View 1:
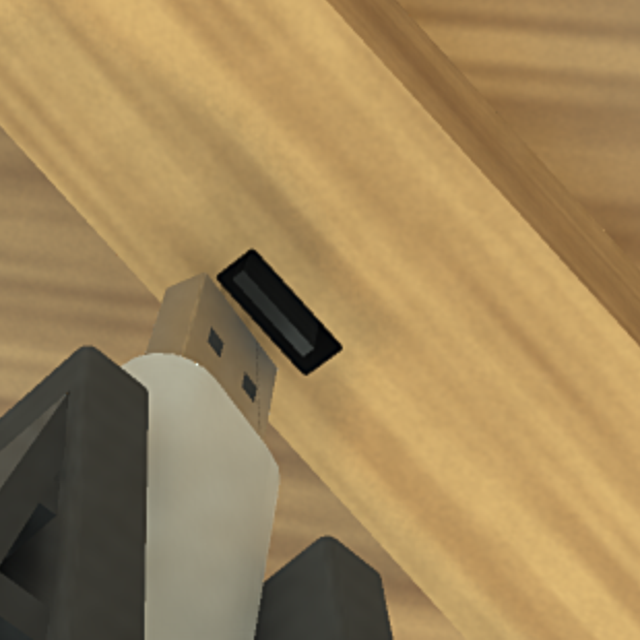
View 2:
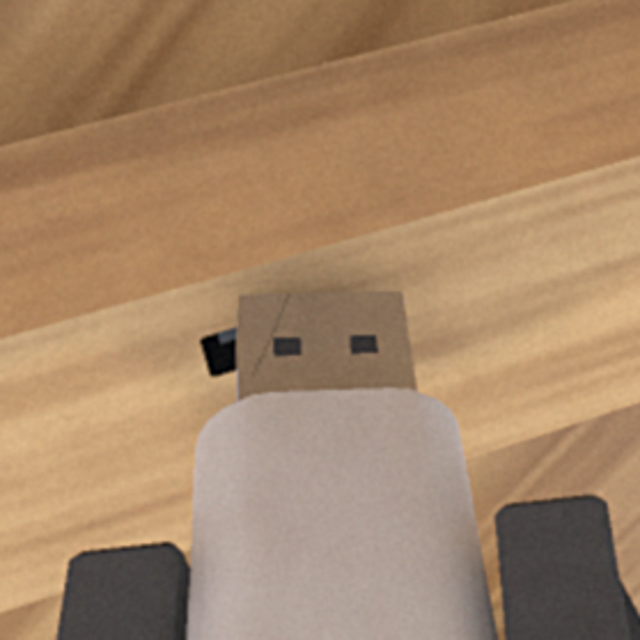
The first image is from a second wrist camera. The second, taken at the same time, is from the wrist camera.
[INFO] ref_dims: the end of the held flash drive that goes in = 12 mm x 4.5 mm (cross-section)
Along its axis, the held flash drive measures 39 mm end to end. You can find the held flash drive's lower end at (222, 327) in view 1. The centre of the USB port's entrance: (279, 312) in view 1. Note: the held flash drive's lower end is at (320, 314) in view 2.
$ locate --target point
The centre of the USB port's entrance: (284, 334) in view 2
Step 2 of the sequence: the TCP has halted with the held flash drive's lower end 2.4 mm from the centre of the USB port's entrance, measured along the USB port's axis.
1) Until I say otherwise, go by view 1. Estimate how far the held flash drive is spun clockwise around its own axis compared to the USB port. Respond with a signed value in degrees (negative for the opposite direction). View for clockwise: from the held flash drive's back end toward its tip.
11

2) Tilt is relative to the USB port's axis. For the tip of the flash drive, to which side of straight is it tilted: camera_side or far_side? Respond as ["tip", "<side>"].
["tip", "camera_side"]

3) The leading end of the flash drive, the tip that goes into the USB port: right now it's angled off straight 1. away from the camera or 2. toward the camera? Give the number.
2

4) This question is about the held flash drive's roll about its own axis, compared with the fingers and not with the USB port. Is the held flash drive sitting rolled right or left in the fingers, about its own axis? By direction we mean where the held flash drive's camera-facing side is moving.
right

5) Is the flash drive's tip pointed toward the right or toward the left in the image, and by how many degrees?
Toward the left, 3°

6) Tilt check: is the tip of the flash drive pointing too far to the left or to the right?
left

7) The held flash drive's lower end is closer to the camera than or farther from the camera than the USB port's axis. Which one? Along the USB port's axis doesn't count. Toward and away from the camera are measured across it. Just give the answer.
farther

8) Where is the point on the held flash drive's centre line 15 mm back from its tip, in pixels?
(189, 458)

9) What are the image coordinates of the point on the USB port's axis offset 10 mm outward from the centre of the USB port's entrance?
(262, 372)

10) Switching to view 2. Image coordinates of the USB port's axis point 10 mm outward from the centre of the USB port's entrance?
(312, 442)

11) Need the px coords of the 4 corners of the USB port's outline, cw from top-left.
(198, 337), (359, 290), (366, 332), (210, 379)

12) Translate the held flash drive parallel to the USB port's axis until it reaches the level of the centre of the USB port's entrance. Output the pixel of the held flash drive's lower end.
(313, 290)

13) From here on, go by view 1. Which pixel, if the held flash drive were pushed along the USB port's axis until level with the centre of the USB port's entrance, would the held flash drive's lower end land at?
(227, 314)

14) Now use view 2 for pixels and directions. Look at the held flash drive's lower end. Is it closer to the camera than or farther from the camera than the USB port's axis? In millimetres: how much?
4 mm closer

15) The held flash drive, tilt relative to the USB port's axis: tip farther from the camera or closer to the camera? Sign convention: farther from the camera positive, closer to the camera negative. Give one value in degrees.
8

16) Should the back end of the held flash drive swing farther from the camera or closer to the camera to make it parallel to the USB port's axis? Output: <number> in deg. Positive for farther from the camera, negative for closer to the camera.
8
